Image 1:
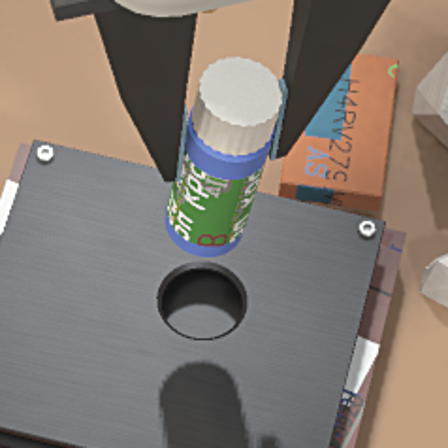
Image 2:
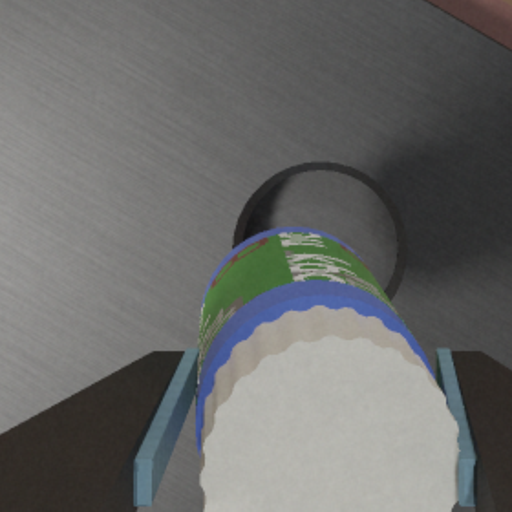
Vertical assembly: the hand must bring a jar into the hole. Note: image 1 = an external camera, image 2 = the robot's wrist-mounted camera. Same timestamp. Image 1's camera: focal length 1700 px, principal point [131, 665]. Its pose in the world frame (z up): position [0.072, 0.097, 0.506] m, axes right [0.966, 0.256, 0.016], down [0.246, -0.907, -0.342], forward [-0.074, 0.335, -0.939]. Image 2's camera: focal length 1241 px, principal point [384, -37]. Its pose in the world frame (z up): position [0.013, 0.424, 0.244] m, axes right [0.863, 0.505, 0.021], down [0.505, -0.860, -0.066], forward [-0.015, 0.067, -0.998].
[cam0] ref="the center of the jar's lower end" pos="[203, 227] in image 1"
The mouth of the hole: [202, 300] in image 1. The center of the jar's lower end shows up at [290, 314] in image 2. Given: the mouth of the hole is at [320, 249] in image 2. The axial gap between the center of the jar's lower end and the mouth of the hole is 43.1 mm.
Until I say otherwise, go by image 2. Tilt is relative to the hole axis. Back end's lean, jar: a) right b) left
a
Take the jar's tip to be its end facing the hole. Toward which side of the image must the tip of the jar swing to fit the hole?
Right
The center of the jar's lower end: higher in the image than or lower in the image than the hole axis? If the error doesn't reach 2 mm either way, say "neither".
neither
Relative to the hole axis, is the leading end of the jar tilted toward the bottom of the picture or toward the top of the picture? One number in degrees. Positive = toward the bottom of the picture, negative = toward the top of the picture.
-0.4
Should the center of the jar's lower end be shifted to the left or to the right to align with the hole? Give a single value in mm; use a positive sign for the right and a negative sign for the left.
2.6
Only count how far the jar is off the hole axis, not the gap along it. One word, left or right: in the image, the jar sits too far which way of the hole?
left
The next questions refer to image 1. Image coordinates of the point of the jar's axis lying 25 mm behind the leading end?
[217, 174]
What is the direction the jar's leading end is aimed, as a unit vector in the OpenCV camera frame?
[-0.13, 0.36, 0.92]
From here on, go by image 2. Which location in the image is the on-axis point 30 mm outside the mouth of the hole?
[313, 284]
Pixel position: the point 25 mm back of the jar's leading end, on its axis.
[303, 363]
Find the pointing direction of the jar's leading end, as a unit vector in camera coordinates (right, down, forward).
[-0.14, 0.06, 0.99]
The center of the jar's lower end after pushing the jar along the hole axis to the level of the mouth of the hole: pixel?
[304, 258]
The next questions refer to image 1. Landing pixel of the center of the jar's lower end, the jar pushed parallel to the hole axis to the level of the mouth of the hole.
[195, 306]
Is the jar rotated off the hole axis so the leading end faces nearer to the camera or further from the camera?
nearer
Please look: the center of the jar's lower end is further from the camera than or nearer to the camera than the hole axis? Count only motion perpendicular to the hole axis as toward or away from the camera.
nearer
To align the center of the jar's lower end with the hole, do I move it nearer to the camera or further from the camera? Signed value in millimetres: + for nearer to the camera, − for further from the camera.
-2.3
